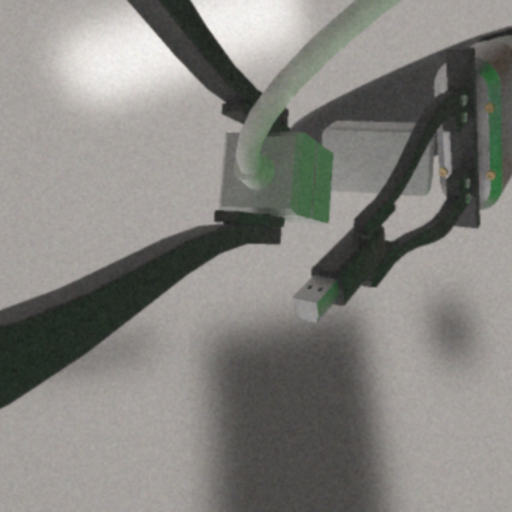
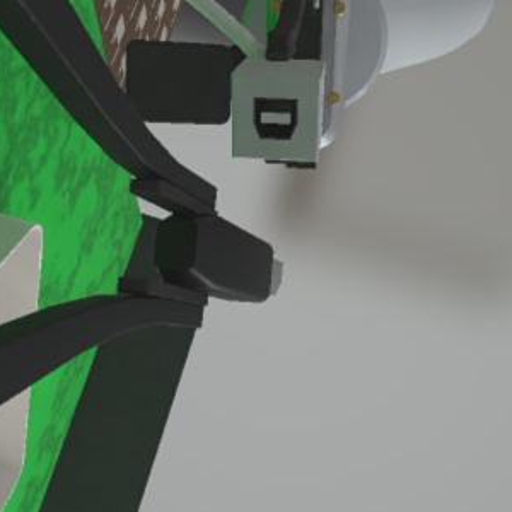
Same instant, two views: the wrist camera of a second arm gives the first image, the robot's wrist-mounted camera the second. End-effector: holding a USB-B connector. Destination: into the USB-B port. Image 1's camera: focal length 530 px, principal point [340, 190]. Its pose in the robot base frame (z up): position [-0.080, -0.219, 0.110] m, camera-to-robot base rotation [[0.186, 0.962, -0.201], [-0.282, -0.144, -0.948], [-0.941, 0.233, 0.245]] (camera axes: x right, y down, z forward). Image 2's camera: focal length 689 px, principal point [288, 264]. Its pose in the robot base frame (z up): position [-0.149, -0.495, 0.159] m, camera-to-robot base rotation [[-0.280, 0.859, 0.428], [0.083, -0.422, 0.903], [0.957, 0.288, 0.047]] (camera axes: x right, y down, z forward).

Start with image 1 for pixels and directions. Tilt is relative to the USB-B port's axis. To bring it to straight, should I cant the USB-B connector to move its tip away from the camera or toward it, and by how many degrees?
Tip toward the camera, 13°
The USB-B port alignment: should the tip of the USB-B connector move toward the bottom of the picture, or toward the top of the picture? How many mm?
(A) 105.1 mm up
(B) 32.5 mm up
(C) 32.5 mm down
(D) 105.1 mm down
B
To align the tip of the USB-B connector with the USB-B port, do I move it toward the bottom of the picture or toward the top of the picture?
Up
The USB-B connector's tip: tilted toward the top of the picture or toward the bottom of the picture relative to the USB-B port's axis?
Down
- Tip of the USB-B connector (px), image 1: [306, 310]
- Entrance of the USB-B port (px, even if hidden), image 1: [297, 187]
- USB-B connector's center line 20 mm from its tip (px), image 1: [340, 273]
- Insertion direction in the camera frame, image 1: [-0.28, -0.14, -0.95]
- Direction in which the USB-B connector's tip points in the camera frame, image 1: [-0.47, 0.39, -0.79]
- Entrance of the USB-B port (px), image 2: [275, 119]
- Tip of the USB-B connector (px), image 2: [264, 278]
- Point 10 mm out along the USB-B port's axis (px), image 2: [270, 130]
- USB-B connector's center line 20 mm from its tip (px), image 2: [233, 266]
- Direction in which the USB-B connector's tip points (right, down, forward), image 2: [0.27, 0.14, 0.95]
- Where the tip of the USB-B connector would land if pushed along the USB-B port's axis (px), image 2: [270, 255]
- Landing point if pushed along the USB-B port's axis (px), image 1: [290, 314]
